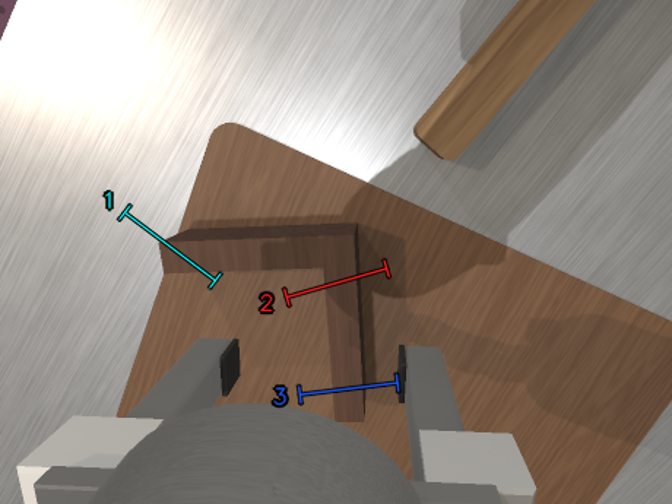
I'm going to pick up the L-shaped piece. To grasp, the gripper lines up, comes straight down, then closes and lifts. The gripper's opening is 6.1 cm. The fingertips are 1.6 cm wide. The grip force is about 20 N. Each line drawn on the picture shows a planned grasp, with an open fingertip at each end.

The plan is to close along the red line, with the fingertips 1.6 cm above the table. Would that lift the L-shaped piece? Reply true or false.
true
